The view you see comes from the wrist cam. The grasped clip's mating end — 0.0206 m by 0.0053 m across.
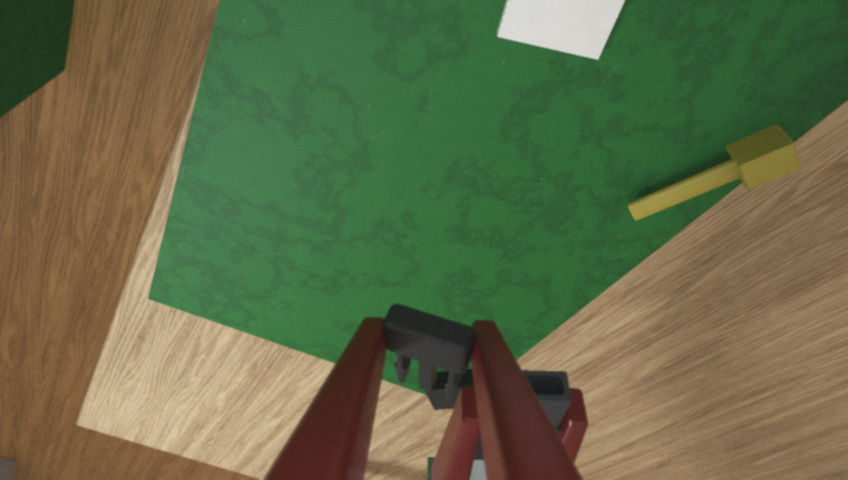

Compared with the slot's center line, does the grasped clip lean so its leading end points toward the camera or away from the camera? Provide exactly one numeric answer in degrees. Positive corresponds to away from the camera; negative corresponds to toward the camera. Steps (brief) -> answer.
If it were straight, the grasped clip would be seen about 26° from end-on
It's seen about 26° from end-on
Its back end leans 26 - 26 = 0°
Answer: 0

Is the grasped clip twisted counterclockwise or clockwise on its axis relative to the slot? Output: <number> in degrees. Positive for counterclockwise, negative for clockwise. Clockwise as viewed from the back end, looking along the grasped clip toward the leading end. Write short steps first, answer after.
Across its leading end, its midline runs from (400, 374) to (455, 393)
Matched to the slot, that would run from (398, 382) to (456, 384)
So it's rolled about 19° clockwise
Answer: -19

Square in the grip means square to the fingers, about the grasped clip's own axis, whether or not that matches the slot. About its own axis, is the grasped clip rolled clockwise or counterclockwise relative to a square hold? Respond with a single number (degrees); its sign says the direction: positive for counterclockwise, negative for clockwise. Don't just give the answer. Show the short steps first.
Across its leading end, its midline runs from (400, 374) to (455, 393)
Square in the fingers, that would run from (398, 382) to (456, 384)
So it's rolled about 19° clockwise
Answer: -19
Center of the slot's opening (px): (529, 384)
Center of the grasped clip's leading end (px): (427, 383)
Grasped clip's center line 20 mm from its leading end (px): (428, 352)
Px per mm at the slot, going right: 3.2
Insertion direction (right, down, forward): [0.00, 0.65, 0.76]
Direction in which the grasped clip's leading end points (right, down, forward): [0.00, 0.65, 0.76]
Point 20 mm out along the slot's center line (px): (540, 354)

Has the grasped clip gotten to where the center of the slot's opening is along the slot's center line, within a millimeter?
Yes
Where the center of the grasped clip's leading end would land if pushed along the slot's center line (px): (427, 383)
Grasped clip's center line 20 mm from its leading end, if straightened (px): (428, 352)
